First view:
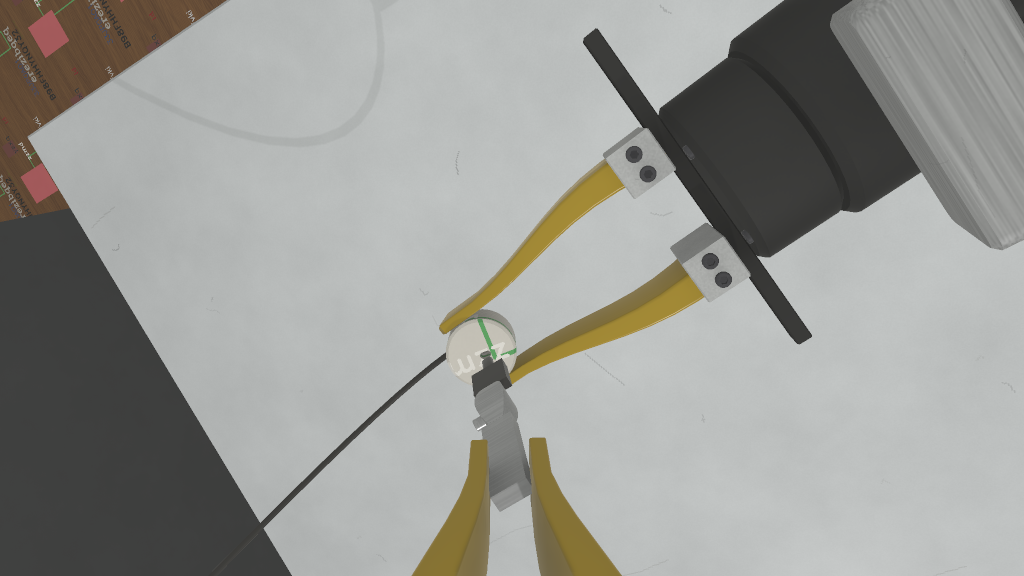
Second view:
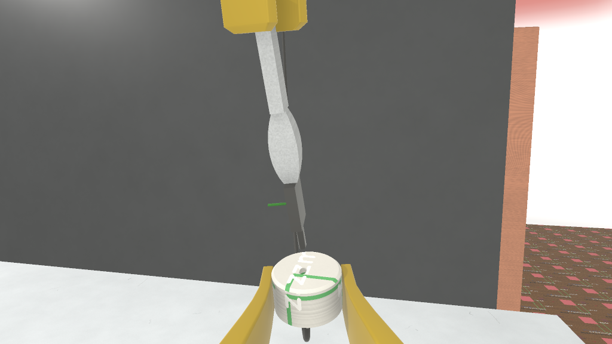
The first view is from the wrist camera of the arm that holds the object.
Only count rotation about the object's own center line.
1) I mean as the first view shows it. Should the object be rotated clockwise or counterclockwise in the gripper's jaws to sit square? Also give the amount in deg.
28° clockwise
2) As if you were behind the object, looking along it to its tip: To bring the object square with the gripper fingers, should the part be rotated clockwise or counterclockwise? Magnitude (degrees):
28° clockwise
